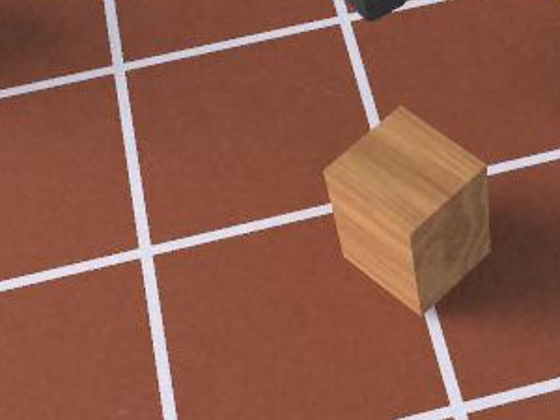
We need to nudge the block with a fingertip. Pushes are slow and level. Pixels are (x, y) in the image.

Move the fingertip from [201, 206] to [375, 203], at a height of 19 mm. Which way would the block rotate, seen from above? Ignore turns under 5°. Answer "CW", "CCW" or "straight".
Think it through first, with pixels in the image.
In the image, it goes mostly right.
The center of mass is at [411, 213]. Projected to the push's height, it's at [409, 202].
The push's line passes through the center of mass.
Pushing right, through the center of mass, slides it with almost no turn.
Answer: straight
